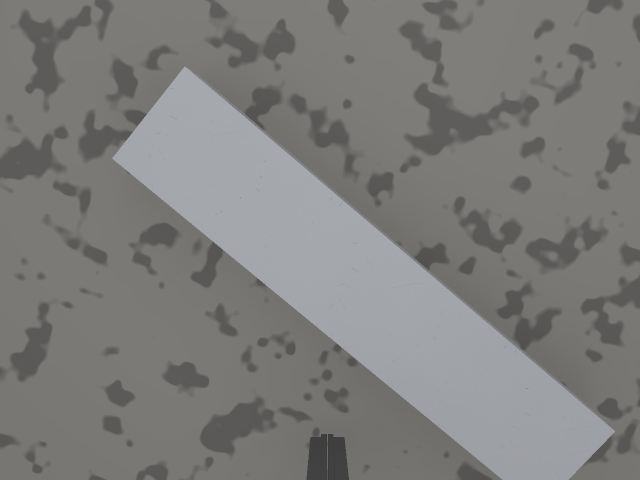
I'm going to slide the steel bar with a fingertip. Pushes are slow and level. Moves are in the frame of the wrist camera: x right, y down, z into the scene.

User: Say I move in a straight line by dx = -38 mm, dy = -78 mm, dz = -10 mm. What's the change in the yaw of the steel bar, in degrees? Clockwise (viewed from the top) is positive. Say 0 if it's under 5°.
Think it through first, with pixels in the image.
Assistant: The push goes from (327, 456) to (174, 151).
In the image, it goes mostly up.
The center of mass is at (368, 291).
The push's line passes left of the center of mass.
Pushing up, left of the center of mass, turns it clockwise.
Answer: 10
